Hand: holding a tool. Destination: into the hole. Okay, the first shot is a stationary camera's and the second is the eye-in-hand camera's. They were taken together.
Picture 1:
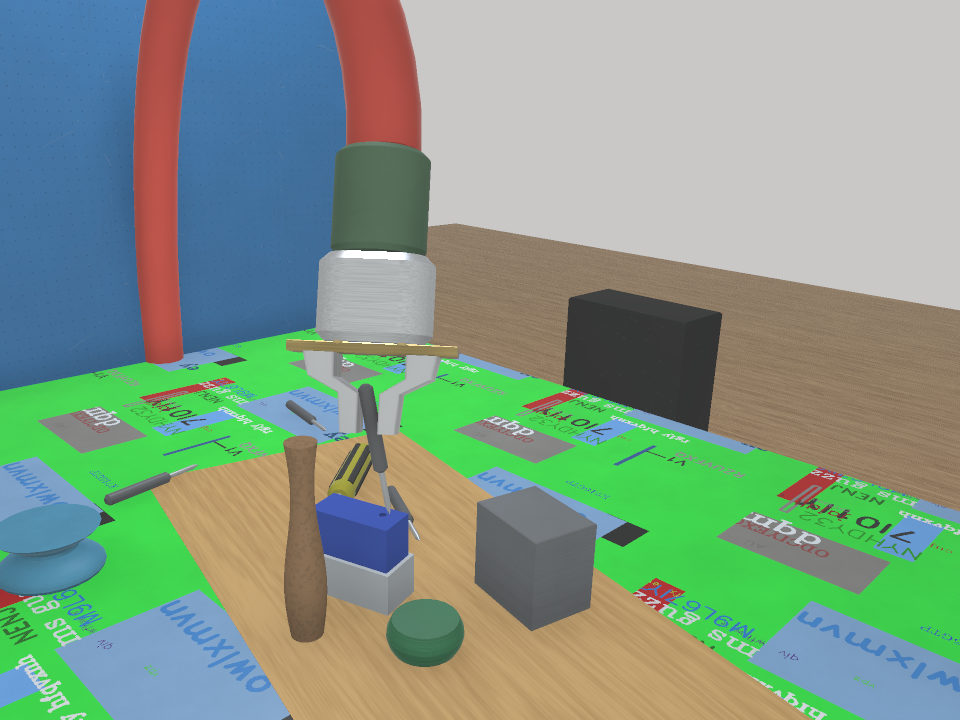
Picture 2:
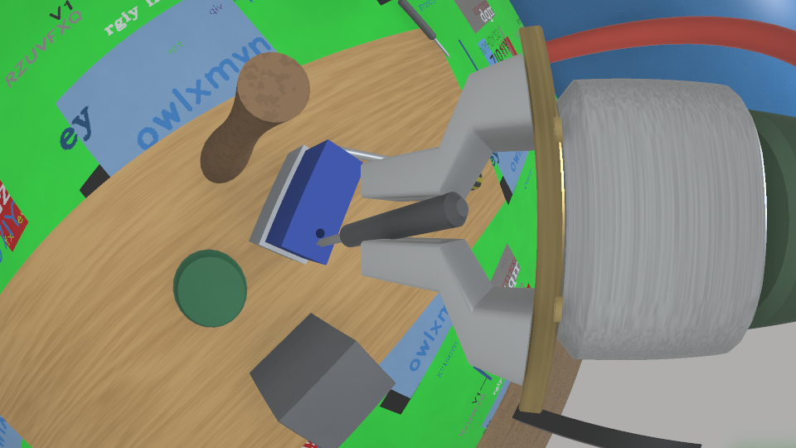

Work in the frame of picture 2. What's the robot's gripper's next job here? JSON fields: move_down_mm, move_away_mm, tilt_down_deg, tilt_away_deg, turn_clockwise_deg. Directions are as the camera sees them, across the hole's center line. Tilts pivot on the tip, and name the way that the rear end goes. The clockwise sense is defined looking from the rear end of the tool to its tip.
{"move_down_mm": -4.7, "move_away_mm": 2.1, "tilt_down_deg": 10, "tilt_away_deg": 2, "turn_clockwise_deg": 0}

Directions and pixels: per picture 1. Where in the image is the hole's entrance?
[382, 514]

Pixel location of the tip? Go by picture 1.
[389, 513]

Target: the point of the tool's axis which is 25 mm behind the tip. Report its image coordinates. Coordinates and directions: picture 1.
[381, 473]

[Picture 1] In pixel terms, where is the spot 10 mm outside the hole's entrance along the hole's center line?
[382, 498]

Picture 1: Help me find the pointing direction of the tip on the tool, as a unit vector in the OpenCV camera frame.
[0.14, 0.94, 0.30]

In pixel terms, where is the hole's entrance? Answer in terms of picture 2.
[320, 233]

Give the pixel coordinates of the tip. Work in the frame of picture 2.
[316, 243]

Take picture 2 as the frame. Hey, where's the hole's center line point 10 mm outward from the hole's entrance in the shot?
[330, 234]

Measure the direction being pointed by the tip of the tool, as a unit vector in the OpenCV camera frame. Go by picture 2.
[-0.63, 0.17, 0.75]

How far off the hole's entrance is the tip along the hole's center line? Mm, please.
2 mm

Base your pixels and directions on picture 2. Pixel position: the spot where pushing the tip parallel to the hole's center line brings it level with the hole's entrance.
[314, 243]

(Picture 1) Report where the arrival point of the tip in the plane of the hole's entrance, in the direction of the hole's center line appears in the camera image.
[389, 517]

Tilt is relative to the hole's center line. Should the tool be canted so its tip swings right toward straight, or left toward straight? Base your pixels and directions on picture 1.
Left

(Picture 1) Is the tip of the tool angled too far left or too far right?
Too far right

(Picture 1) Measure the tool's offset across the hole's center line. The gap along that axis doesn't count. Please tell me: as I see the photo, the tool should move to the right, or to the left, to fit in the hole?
To the left

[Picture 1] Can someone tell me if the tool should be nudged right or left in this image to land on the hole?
It should be nudged left.
